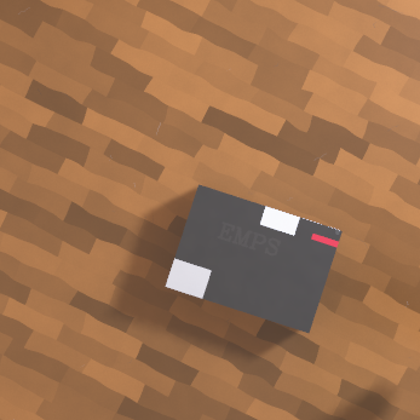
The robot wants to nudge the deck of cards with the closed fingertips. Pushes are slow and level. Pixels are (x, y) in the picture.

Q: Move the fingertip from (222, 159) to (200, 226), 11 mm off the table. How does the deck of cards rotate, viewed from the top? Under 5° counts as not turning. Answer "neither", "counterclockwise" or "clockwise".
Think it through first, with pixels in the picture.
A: In the picture, it goes mostly down.
The center of mass is at (253, 257).
The push's line passes left of the center of mass.
Pushing down, left of the center of mass, turns it counterclockwise.
Answer: counterclockwise
